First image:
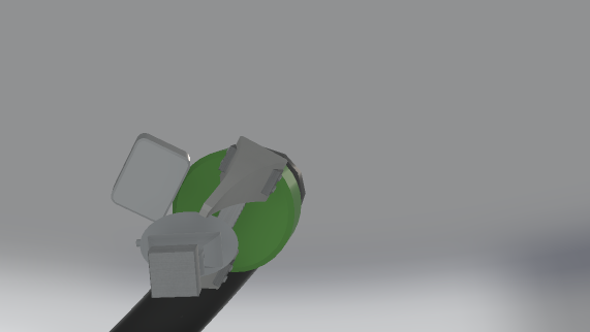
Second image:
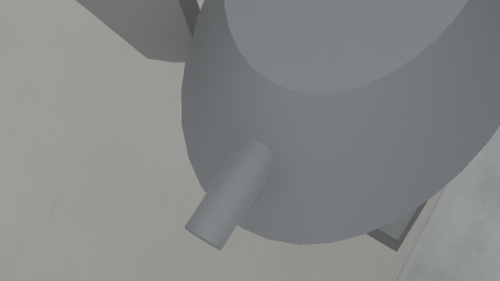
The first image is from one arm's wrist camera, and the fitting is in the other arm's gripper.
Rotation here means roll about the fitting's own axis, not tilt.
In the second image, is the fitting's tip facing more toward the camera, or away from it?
away
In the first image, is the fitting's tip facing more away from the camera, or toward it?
toward
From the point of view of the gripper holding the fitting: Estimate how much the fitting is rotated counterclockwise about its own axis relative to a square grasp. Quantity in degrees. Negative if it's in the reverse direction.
-31
